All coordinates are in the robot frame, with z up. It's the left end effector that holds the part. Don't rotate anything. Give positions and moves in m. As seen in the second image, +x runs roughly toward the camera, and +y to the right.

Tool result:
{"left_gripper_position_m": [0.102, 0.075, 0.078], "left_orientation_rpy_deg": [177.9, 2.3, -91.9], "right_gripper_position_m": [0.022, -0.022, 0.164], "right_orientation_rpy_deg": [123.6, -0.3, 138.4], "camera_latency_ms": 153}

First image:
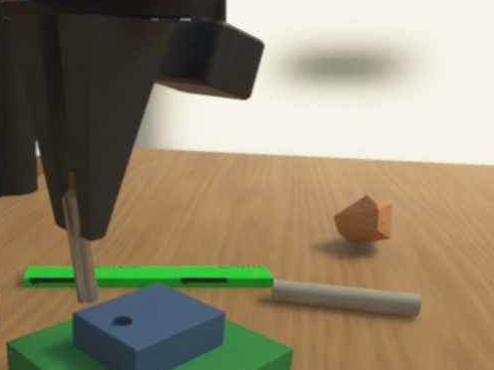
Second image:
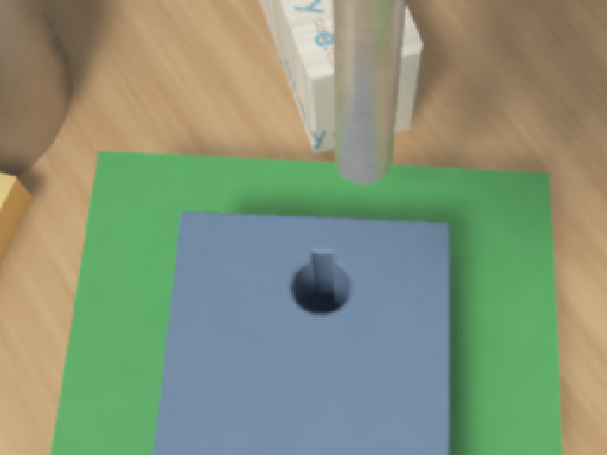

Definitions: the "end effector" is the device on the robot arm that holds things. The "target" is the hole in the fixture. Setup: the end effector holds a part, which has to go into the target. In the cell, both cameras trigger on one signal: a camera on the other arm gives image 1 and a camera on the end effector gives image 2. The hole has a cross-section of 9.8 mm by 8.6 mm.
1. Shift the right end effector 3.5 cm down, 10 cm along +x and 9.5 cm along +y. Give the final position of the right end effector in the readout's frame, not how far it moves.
[0.122, 0.073, 0.129]
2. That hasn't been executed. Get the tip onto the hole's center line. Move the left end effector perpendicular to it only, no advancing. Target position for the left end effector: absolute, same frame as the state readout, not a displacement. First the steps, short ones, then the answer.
Now at [0.102, 0.075, 0.078]
Move by [0.012, -0.006, 0.000]
x: 0.102 + 0.012 = 0.114
y: 0.075 - 0.006 = 0.069
z: 0.078 + 0.000 = 0.078
Final answer: [0.114, 0.069, 0.078]
